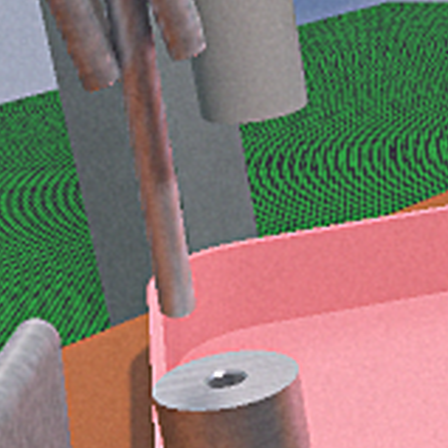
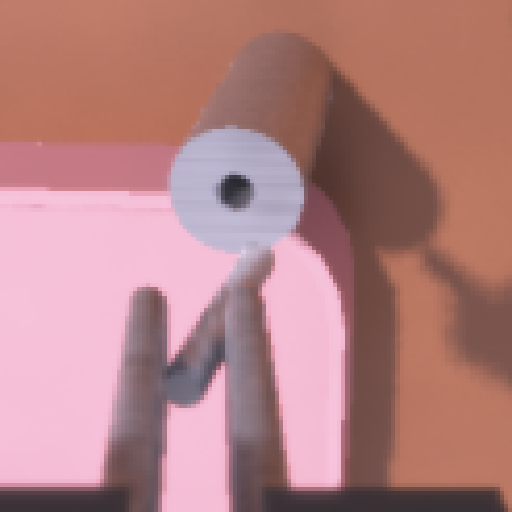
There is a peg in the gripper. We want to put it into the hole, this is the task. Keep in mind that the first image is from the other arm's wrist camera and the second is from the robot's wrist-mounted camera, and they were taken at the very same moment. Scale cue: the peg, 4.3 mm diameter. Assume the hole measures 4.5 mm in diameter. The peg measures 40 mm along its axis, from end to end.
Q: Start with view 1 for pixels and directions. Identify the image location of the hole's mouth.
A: (225, 379)

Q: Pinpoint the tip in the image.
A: (178, 312)

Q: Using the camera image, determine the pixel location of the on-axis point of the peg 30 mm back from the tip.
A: (135, 58)

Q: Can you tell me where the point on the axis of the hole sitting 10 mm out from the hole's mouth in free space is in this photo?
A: (210, 297)

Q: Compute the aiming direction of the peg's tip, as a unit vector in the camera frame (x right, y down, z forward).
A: [0.07, 0.84, 0.54]

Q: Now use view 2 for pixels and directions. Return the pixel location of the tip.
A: (258, 258)

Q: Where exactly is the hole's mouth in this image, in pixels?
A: (235, 192)

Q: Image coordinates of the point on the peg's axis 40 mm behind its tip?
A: (182, 388)

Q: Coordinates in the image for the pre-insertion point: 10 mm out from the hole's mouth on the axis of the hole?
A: (221, 224)

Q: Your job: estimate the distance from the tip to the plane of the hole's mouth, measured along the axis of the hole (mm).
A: 7.1 mm

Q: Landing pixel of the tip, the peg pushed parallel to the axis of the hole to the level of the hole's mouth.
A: (266, 233)

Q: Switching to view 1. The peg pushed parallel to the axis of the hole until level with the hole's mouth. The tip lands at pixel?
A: (189, 368)

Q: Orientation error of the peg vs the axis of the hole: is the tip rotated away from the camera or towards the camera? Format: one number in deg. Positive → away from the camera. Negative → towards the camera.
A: 8.4

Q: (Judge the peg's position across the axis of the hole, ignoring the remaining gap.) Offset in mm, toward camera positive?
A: -5.6 mm

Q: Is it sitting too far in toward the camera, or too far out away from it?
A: Too far out away from it
